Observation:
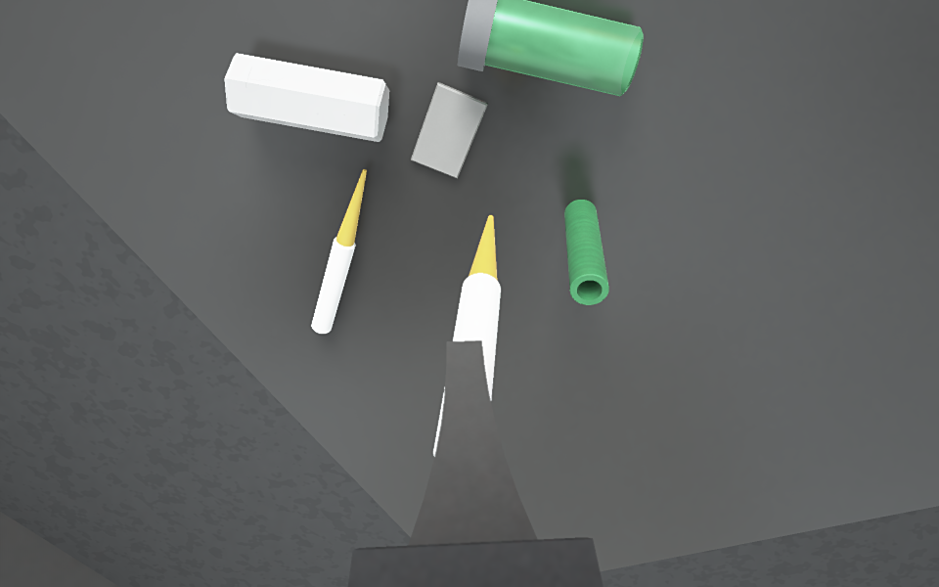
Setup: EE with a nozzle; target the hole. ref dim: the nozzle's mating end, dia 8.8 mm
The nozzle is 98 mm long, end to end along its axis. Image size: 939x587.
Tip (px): (490, 217)
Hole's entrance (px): (589, 290)
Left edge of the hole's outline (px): (576, 290)
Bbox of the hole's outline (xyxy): [576, 280, 602, 300]
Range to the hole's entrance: 23.3 cm
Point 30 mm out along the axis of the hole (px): (595, 341)
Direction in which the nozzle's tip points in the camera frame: [0.09, -0.58, 0.81]
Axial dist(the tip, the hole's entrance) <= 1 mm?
No
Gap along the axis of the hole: 14.2 mm
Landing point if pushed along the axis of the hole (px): (493, 197)
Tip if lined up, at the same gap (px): (592, 313)
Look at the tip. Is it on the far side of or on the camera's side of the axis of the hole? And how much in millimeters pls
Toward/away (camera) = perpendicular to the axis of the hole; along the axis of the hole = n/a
Camera's side, 39.8 mm
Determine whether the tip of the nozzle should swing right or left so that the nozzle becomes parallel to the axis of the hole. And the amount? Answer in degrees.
0 degrees
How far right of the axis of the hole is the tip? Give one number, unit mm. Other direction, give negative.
-33.9
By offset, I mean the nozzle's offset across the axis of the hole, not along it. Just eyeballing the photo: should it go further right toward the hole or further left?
It should go further right.
